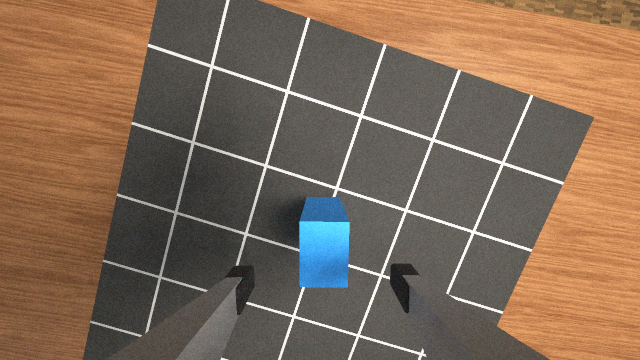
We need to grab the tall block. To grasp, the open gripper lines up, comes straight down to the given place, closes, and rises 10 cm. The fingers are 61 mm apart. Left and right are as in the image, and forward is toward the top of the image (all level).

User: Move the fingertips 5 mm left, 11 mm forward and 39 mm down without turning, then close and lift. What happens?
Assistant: It's held firmly, and lifts cleanly.

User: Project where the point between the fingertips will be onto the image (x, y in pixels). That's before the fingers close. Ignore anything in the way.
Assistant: (313, 223)

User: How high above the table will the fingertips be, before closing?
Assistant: 39 mm

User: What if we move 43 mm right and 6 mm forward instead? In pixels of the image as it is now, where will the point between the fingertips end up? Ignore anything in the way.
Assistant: (418, 262)

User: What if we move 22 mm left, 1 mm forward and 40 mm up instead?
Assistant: (241, 354)

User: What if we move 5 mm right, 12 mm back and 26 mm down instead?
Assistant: (330, 269)

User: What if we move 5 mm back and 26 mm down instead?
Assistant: (321, 257)

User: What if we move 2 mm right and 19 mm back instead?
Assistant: (325, 314)

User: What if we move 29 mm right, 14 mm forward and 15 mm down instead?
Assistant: (378, 232)

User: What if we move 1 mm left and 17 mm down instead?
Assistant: (319, 257)
